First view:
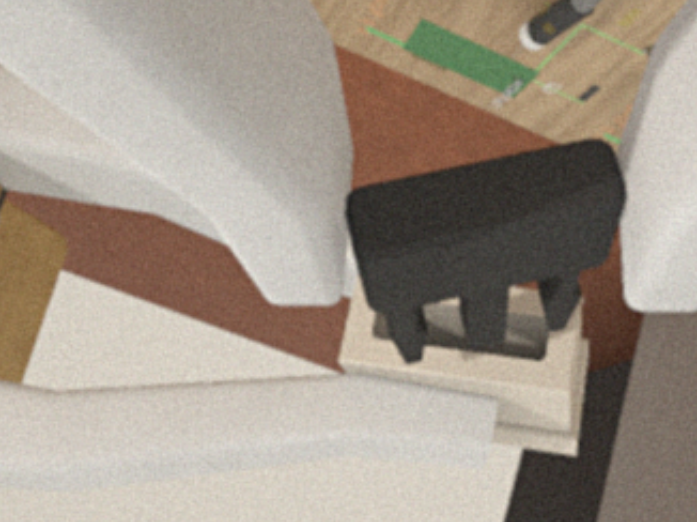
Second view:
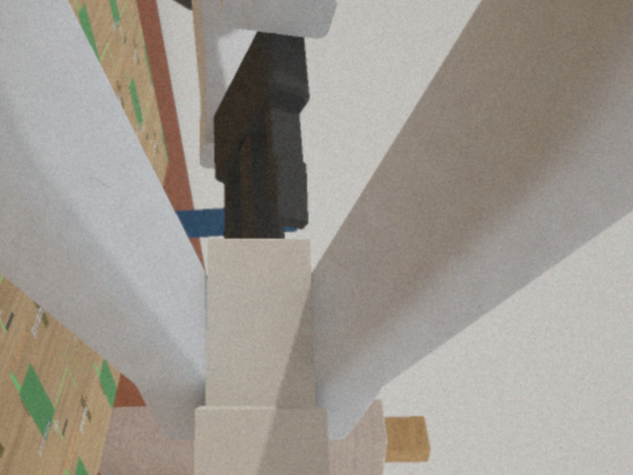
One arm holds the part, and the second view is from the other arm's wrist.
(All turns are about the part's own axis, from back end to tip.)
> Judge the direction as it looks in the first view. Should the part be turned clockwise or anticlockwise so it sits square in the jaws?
Clockwise

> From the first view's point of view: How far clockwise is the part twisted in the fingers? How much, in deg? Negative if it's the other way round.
-14

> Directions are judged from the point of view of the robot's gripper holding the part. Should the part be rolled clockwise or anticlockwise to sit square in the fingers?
Clockwise
